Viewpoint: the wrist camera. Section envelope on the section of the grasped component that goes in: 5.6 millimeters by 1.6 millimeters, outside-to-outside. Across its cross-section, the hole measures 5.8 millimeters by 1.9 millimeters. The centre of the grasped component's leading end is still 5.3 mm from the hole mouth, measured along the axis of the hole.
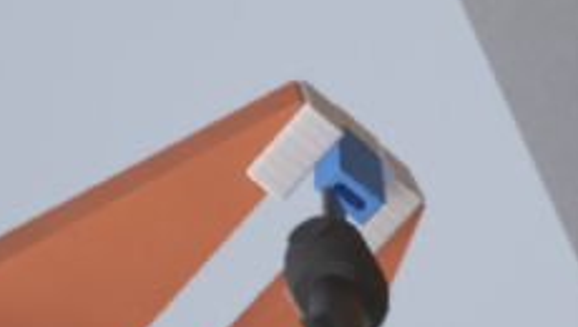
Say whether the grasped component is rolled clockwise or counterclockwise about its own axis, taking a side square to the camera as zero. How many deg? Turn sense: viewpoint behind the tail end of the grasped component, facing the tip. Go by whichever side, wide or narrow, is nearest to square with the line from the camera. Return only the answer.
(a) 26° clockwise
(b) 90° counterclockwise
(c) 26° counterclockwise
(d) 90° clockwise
c
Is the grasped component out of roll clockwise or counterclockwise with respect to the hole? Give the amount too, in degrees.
clockwise, 20°
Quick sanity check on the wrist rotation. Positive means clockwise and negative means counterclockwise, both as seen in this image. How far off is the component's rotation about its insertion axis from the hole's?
20°
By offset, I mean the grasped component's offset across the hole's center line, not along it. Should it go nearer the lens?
No
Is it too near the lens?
Yes
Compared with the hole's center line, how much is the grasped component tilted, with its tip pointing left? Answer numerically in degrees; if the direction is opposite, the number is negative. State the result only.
0
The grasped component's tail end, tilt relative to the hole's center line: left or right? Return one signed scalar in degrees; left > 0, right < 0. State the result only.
0
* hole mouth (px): [350, 197]
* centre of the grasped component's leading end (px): [334, 201]
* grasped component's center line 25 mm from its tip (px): [337, 297]
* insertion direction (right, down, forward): [-0.07, -0.44, 0.89]
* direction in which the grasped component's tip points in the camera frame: [-0.07, -0.44, 0.89]
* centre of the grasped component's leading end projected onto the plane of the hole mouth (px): [334, 184]
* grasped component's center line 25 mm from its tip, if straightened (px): [337, 297]
